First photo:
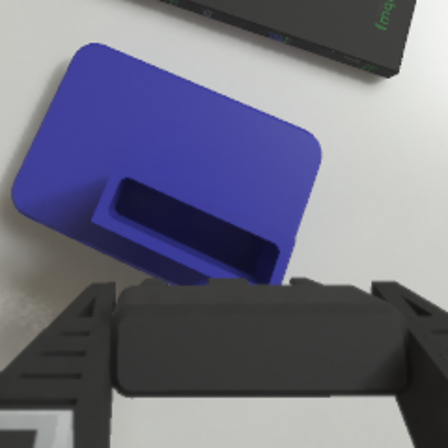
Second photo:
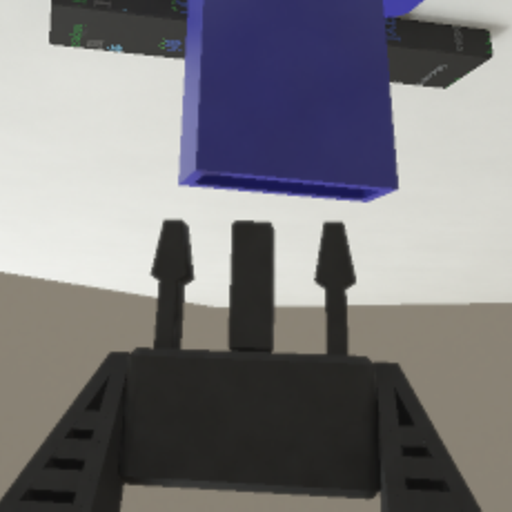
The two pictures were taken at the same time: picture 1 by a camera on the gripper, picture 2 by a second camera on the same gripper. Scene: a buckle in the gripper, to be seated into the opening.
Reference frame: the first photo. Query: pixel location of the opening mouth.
(192, 230)
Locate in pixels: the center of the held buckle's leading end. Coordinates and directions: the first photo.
(226, 299)
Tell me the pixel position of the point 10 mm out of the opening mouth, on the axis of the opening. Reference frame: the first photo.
(196, 234)
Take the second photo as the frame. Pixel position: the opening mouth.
(288, 187)
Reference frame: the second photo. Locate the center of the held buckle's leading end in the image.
(254, 224)
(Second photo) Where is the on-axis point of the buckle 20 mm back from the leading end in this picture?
(251, 371)
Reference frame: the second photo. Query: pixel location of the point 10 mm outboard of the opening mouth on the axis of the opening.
(288, 249)
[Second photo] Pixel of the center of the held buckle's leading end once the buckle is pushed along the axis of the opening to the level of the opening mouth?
(254, 173)
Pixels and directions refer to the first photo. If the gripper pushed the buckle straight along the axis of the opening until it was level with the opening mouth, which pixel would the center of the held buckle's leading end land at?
(221, 291)
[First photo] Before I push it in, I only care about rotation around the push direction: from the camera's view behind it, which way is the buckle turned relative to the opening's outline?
Counterclockwise
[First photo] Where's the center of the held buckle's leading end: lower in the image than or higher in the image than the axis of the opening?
Lower
